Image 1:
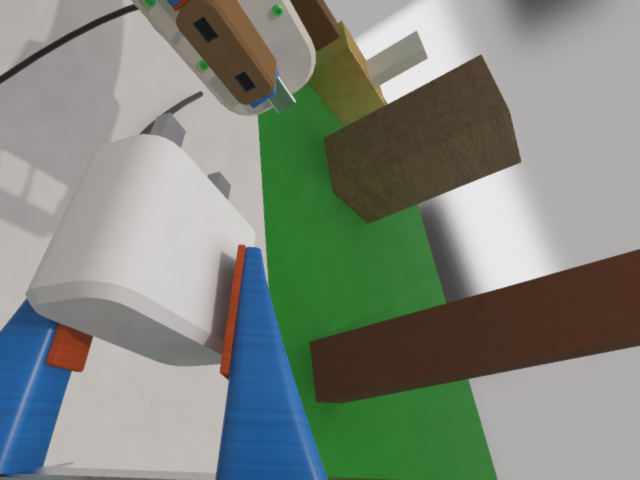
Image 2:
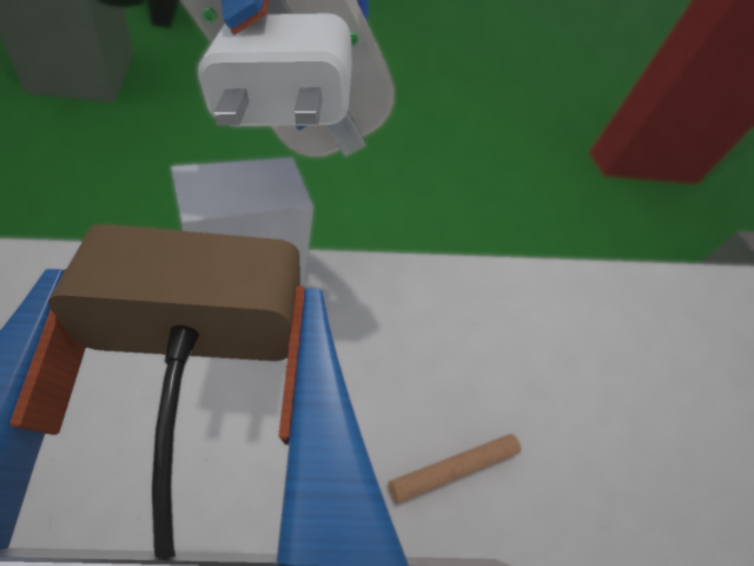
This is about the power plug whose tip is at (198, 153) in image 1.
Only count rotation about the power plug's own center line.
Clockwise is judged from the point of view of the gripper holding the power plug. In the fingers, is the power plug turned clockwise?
No
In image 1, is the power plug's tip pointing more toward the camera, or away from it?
Away
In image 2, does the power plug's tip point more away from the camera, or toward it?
Toward
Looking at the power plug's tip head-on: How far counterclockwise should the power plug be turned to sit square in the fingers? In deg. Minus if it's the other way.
+26
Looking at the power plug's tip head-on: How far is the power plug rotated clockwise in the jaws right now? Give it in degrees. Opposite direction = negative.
+26
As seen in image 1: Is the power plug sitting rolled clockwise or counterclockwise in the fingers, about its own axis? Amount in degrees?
Counterclockwise, 26°
